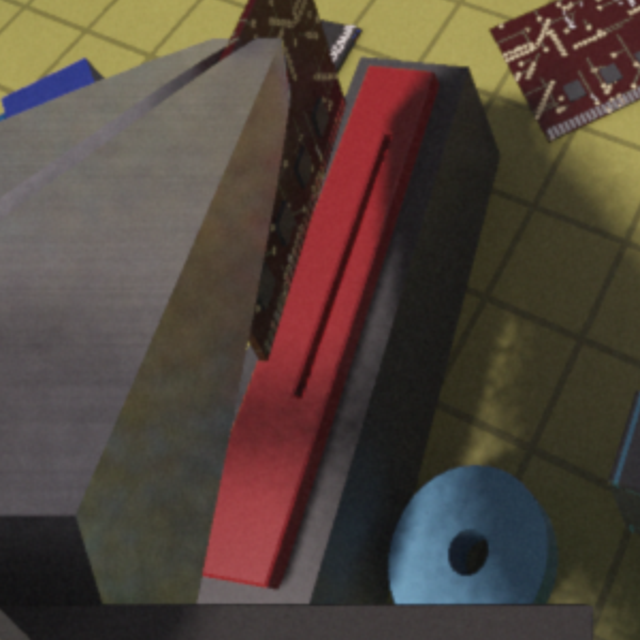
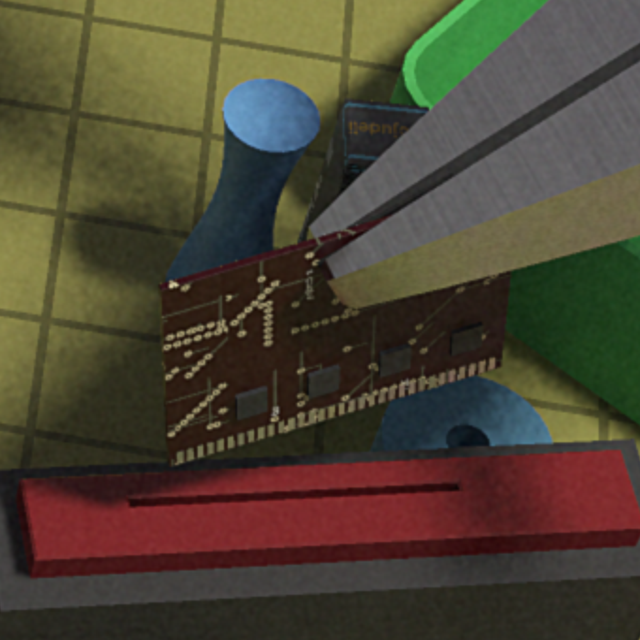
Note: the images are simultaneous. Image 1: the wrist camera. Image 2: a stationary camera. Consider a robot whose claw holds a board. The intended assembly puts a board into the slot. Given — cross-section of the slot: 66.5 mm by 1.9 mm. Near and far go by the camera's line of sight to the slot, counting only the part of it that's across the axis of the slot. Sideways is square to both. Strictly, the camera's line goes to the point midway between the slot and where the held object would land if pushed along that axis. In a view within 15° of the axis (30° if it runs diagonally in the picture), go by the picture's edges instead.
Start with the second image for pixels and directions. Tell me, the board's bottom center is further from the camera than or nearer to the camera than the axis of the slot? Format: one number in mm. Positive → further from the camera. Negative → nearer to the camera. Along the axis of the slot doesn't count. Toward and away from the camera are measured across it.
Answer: 1.5
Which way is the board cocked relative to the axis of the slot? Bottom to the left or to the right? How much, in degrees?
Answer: right, 11°
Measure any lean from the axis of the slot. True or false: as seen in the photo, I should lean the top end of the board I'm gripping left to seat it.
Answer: False
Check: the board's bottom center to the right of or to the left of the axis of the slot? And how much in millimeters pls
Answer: right, 1.6 mm
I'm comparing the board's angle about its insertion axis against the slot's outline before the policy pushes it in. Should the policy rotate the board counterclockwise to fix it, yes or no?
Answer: No.
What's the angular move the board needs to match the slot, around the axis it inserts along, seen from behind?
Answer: 9 degrees clockwise
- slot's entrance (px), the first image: x=346, y=252
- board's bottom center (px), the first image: x=308, y=216
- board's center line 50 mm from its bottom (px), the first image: x=240, y=49
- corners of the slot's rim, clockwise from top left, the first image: x=382, y=136, x=389, y=136, x=302, y=391, x=294, y=390
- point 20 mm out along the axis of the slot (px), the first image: x=318, y=218
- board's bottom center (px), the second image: x=334, y=414
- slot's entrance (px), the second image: x=295, y=493
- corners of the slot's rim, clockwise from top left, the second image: x=133, y=497, x=453, y=481, x=455, y=489, x=135, y=505
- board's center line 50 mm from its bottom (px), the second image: x=339, y=246
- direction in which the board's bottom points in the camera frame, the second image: [0.13, 0.57, 0.81]
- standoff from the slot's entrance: 25.4 mm
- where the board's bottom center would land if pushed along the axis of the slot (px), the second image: x=305, y=490
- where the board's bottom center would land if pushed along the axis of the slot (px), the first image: x=345, y=261
